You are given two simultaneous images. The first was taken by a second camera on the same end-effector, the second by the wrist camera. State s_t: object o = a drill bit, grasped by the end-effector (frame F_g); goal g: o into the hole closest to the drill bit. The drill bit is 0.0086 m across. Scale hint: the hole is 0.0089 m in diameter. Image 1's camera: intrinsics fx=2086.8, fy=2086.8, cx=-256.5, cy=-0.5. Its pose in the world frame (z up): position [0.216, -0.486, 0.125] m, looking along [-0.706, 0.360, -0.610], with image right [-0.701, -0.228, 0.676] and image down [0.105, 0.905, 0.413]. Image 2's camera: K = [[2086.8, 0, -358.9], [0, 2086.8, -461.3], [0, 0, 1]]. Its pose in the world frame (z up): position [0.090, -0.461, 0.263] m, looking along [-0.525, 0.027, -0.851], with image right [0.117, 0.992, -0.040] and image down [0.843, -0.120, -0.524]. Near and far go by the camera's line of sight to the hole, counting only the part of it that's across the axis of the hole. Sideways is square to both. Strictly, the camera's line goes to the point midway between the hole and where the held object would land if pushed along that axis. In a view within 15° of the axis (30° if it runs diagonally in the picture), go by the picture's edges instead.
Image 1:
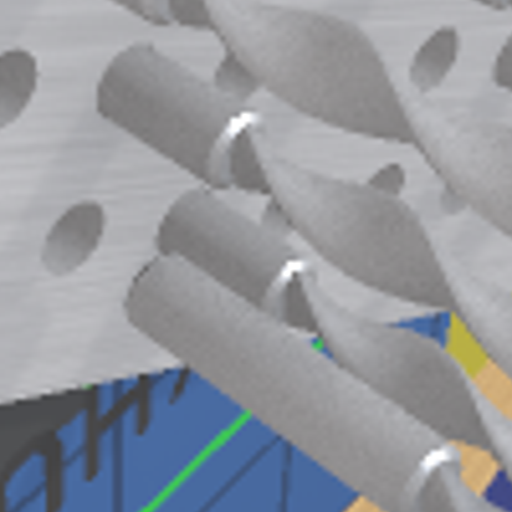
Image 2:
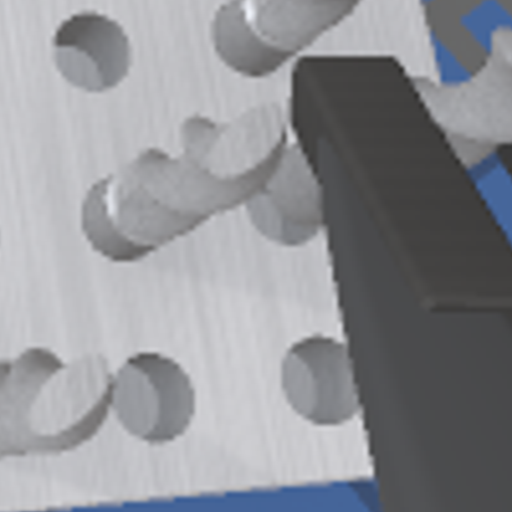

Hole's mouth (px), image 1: (73, 238)
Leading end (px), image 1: (151, 286)
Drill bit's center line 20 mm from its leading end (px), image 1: (302, 395)
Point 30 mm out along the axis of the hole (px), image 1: (291, 396)
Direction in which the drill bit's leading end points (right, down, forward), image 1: [-0.58, -0.42, 0.70]
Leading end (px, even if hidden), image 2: (305, 187)
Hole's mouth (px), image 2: (285, 203)
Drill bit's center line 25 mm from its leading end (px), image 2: (373, 153)
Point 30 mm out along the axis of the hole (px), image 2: (363, 166)
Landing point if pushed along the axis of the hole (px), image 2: (280, 199)
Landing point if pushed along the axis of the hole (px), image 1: (78, 234)
